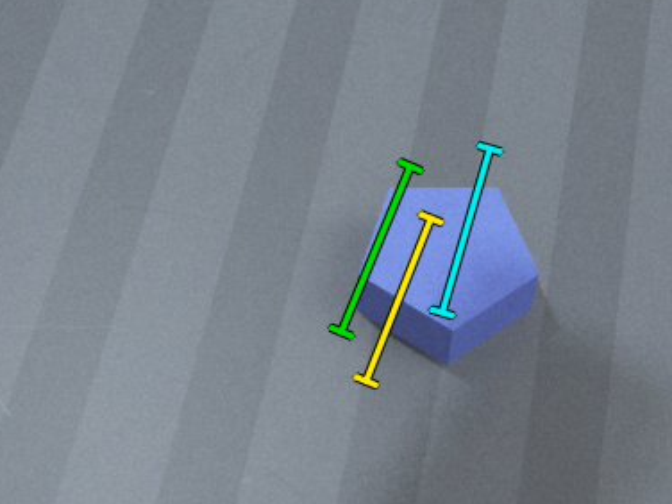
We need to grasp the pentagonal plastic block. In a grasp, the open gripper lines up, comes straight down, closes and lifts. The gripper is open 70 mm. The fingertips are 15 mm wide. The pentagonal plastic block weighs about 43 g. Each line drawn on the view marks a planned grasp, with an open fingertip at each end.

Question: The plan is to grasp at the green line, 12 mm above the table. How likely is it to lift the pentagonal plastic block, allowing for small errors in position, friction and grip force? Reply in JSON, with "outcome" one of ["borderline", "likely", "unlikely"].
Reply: {"outcome": "likely"}
